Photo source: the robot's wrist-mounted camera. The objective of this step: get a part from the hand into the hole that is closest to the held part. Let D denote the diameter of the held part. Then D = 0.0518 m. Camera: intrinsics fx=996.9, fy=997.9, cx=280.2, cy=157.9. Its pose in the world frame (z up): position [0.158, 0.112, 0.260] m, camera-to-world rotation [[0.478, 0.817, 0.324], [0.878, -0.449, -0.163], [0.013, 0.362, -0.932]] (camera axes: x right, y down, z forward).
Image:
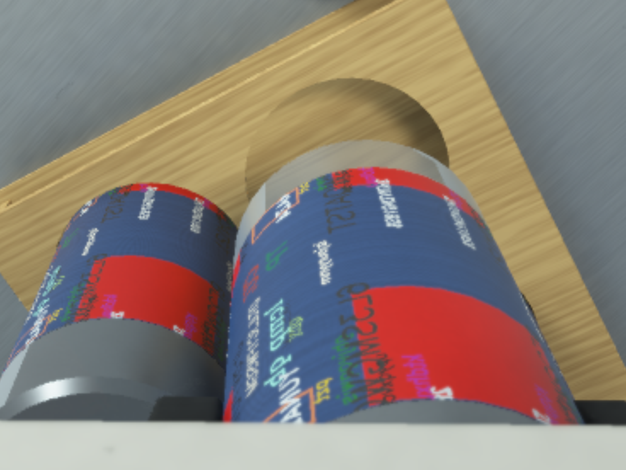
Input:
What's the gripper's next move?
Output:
Move the part 0.5 mm right and 4.7 mm away from the camera. Then slide it straight in.

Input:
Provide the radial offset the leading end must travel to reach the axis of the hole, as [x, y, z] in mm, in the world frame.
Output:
[4.6, -0.8, 0.0]

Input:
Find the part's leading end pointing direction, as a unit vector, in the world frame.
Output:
[0.00, 0.00, -1.00]

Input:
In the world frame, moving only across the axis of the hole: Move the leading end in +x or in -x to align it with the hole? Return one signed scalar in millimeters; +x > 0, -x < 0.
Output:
4.6

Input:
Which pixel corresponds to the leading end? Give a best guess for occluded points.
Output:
(360, 254)

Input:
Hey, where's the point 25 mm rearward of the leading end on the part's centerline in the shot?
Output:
(372, 316)

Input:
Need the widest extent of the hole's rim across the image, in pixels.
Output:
205

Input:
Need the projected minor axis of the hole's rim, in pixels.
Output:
188

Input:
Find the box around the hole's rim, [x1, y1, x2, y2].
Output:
[245, 78, 449, 267]

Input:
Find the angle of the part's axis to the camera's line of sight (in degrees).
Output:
27

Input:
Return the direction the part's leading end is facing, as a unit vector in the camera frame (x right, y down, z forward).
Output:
[-0.01, -0.36, 0.93]

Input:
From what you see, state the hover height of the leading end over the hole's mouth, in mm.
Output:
53.2

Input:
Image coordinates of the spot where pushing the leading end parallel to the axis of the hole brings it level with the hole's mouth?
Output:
(342, 160)

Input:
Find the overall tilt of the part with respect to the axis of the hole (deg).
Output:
0
